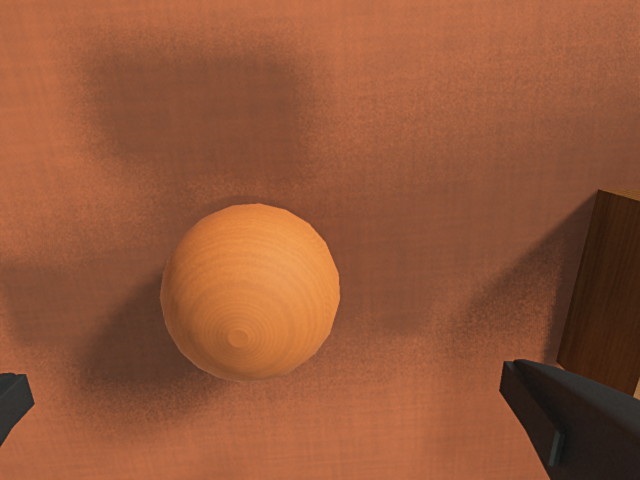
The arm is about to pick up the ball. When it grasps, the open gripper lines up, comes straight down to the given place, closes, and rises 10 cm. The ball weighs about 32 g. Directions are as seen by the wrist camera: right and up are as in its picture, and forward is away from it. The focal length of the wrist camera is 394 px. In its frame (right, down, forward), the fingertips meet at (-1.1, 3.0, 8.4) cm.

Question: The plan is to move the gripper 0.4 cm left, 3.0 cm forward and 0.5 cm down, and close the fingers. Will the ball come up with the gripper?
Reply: No
